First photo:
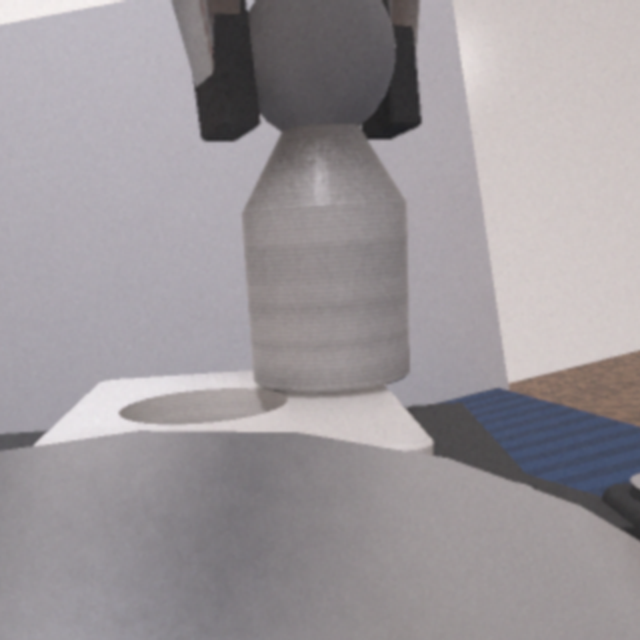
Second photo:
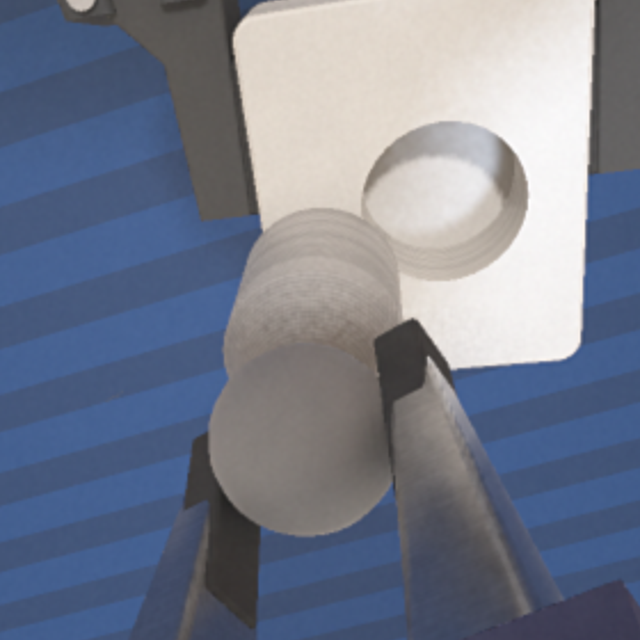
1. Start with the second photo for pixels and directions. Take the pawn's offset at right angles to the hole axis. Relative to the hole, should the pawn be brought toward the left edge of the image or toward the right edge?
It should be brought toward the right edge.

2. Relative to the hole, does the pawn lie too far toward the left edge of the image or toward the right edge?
It lies too far toward the left edge.

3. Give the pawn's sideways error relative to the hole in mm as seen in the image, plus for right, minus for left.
-19 mm

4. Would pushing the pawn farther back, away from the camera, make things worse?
Yes
